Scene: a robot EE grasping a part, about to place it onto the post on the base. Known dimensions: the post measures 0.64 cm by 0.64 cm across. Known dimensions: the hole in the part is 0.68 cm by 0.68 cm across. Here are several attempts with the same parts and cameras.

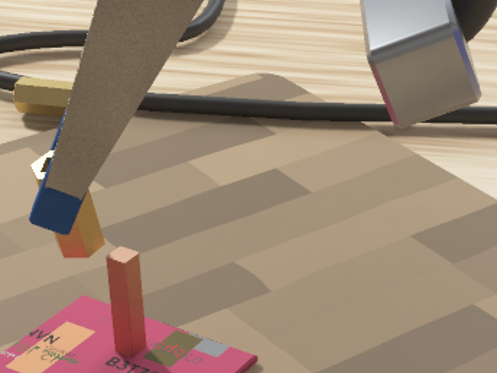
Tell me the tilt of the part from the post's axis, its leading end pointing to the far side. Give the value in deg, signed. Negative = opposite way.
8
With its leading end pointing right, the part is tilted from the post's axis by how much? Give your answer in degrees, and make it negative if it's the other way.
9
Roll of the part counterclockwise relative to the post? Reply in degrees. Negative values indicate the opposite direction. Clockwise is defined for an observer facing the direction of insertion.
24
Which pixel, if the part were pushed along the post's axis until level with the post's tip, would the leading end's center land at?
x=82, y=253
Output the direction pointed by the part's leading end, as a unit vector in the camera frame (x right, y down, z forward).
[0.05, 0.72, 0.69]

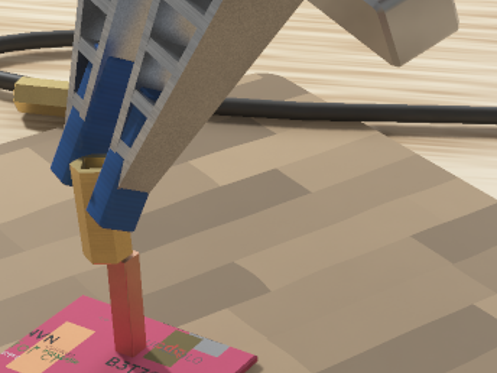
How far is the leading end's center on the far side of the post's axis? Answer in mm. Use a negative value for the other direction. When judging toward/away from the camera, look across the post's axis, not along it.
-0.4
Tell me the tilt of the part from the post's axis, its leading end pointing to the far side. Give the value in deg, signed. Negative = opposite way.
-3
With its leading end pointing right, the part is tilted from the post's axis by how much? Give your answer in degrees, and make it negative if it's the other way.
2
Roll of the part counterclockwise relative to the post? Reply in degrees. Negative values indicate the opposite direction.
30
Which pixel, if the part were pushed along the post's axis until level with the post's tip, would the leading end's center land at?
x=108, y=256
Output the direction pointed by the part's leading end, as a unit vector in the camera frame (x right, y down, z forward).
[-0.01, 0.86, 0.52]

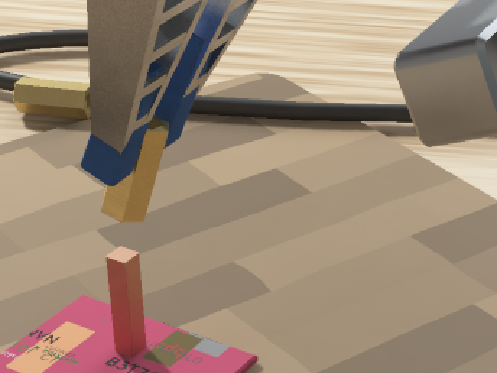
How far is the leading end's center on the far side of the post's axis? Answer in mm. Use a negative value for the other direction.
3.3
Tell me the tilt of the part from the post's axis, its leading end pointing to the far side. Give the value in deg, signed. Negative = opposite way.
-2
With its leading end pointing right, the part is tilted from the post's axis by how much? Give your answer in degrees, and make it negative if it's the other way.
-17
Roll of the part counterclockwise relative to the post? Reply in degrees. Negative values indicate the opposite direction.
4
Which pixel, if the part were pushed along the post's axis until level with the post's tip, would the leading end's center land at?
x=126, y=247
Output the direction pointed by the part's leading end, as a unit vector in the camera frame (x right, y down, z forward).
[-0.34, 0.84, 0.43]

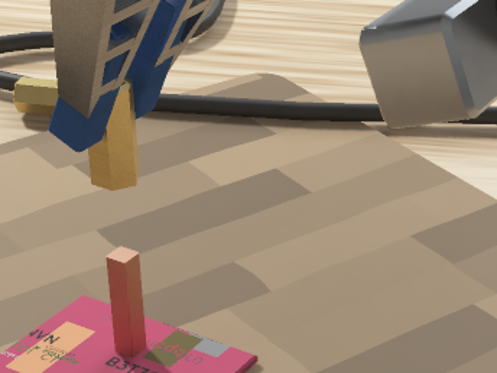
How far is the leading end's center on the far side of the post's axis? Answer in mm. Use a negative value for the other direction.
0.0
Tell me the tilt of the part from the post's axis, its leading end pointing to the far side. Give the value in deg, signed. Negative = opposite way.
0
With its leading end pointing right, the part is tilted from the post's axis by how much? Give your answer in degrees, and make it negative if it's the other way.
0
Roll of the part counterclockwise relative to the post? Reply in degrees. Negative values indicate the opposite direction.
0
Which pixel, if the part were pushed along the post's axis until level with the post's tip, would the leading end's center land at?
x=122, y=254
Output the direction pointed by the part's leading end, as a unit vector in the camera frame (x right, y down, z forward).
[-0.06, 0.83, 0.55]

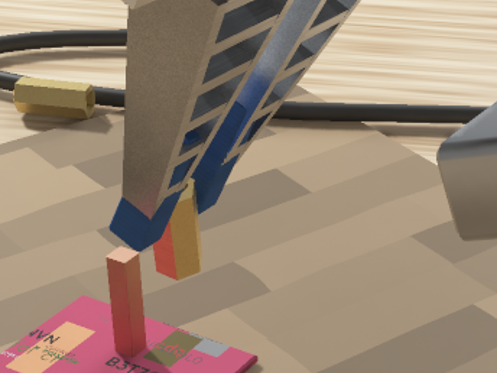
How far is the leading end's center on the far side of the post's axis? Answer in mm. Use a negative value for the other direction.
-10.3
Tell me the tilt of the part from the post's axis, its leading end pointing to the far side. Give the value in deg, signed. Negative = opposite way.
13
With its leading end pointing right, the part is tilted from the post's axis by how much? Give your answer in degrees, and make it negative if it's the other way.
3
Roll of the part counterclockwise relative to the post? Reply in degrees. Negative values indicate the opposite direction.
0
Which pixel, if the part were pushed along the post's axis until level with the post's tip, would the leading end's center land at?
x=180, y=271
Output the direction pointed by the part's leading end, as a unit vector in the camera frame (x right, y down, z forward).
[-0.06, 0.68, 0.73]

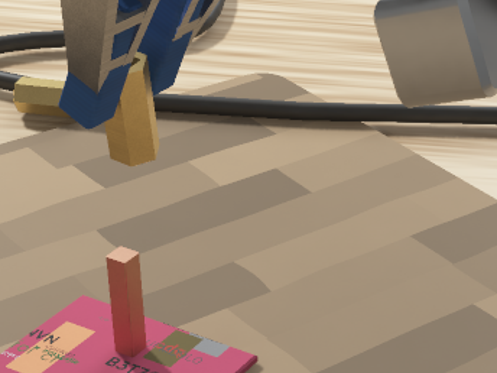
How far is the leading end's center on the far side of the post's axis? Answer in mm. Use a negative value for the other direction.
-3.1
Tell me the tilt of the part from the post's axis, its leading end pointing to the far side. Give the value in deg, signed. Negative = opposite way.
8
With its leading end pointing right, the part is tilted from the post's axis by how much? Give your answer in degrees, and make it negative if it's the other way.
4
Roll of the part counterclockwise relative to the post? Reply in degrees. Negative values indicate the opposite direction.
-3
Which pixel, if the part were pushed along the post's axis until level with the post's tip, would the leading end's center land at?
x=143, y=259
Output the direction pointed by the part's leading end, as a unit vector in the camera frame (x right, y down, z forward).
[-0.03, 0.73, 0.68]

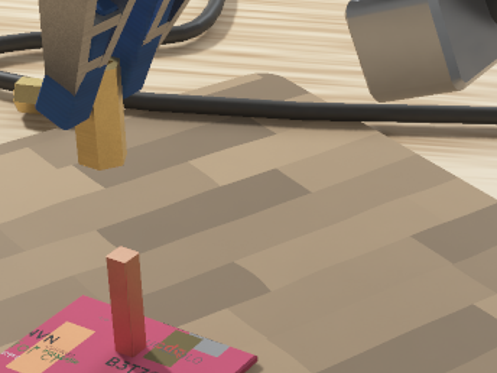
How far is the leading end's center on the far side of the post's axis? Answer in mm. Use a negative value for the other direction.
2.4
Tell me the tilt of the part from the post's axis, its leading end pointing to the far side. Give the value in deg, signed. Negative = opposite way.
-1
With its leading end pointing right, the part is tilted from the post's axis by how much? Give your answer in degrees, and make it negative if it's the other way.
0
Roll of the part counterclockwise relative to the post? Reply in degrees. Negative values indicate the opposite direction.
0
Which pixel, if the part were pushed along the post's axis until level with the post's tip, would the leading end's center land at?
x=111, y=250
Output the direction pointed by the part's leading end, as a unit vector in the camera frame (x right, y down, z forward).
[-0.06, 0.84, 0.55]

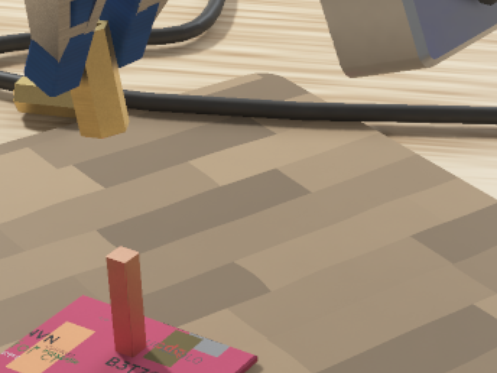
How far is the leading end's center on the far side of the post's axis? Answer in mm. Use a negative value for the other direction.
-1.1
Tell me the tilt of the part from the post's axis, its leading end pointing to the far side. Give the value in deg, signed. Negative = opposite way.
-6
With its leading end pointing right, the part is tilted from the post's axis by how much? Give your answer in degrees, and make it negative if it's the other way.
7
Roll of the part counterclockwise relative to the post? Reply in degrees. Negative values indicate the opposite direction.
1
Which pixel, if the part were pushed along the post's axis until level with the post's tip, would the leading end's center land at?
x=117, y=257
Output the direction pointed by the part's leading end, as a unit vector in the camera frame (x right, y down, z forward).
[0.08, 0.87, 0.49]
